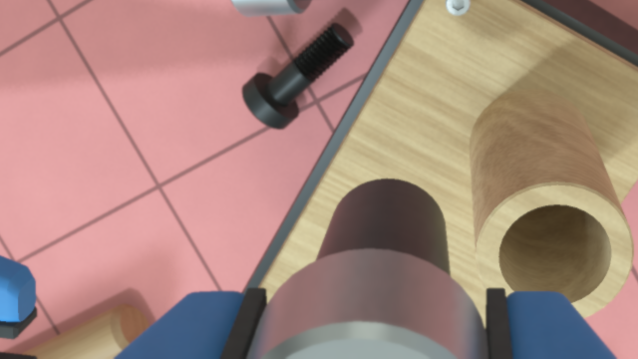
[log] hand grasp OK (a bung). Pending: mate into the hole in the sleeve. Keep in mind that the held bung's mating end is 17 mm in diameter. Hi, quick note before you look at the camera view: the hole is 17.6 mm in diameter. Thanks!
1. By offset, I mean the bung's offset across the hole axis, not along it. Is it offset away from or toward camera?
Toward
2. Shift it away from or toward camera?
Away
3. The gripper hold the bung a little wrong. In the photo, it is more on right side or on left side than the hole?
Left side
